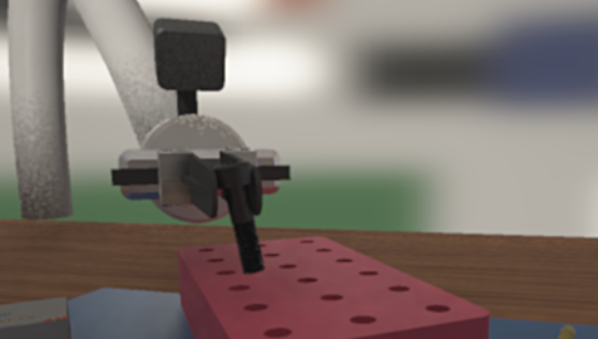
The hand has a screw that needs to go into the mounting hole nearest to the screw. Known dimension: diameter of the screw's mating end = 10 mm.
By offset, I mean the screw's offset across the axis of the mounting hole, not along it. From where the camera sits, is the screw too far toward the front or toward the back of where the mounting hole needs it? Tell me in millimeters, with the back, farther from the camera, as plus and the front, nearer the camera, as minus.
-4 mm
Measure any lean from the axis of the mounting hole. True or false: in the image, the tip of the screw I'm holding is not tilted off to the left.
True
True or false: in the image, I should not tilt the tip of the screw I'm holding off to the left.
False
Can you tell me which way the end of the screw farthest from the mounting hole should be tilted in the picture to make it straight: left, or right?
Right
